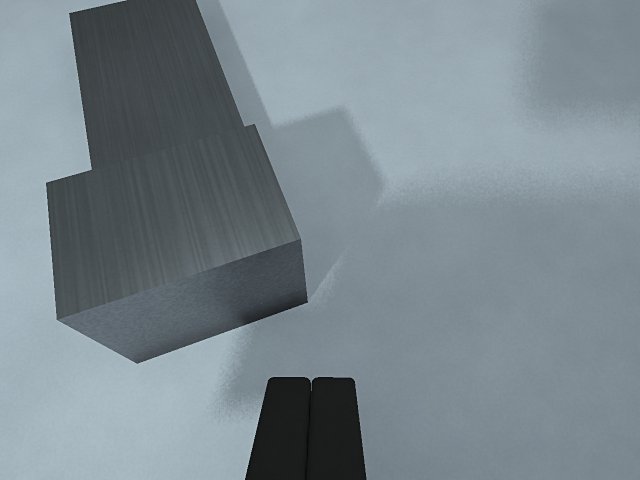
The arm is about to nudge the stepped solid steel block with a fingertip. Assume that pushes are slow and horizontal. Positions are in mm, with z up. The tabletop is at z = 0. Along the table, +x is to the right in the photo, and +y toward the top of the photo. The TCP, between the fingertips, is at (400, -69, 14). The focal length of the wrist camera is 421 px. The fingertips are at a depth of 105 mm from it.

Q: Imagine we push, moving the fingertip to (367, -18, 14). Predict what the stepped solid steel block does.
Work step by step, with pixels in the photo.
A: The push goes from (311, 396) to (206, 219).
In the photo, it goes mostly up.
The center of mass is at (174, 163).
The push's line passes through the center of mass.
Pushing up, through the center of mass, slides it with almost no turn.
Answer: It slides along with almost no turn.

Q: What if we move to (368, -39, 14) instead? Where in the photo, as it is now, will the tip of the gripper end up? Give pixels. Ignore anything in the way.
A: (201, 284)

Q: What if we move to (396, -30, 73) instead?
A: (278, 103)

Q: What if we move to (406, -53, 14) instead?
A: (335, 332)
